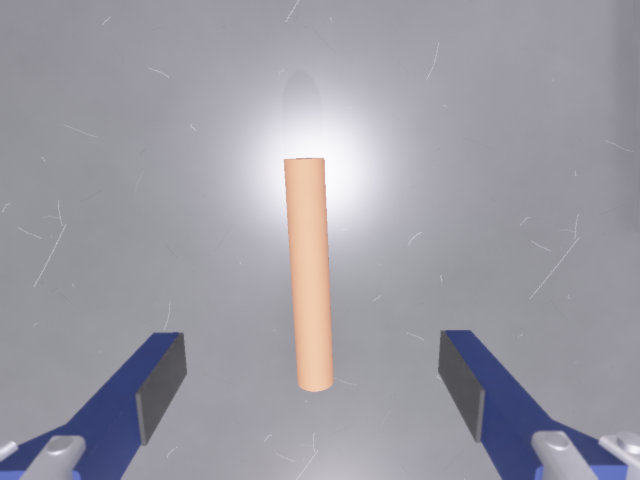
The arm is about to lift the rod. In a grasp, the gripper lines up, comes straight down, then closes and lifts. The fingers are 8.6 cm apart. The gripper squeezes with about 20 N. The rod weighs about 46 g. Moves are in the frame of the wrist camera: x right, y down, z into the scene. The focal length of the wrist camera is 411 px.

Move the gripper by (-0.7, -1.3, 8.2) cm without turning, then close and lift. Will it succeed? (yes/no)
no

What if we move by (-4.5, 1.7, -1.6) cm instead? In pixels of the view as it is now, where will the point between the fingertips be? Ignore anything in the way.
(160, 424)

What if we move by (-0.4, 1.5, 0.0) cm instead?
(302, 396)

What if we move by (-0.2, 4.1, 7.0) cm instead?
(311, 395)
